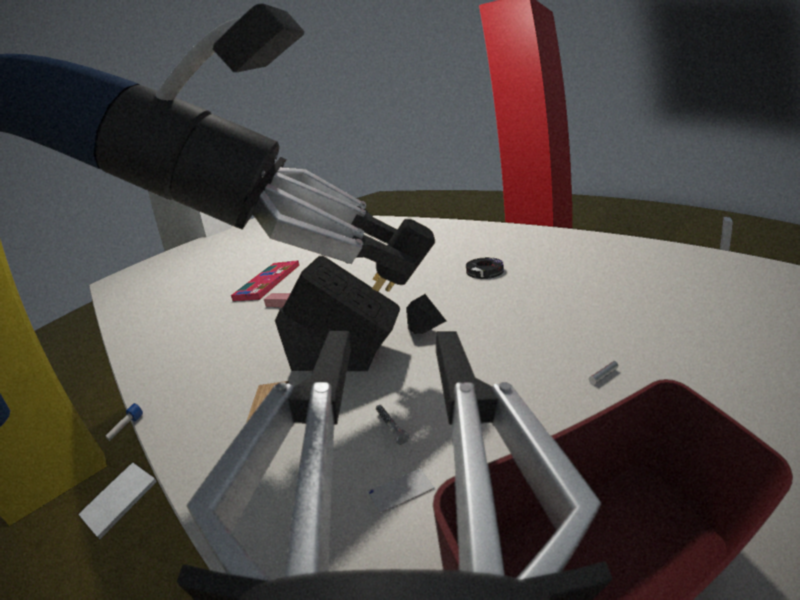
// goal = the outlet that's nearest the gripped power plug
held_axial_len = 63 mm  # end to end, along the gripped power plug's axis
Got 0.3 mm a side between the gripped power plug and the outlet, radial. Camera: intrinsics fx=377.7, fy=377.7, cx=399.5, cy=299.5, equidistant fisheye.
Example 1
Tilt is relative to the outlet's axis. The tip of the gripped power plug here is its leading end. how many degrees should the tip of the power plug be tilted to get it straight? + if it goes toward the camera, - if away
+4°
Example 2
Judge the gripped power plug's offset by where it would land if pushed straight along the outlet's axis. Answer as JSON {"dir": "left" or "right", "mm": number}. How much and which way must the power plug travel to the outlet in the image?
{"dir": "left", "mm": 4.8}
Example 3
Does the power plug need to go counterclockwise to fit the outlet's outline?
No
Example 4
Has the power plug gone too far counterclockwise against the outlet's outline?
Yes
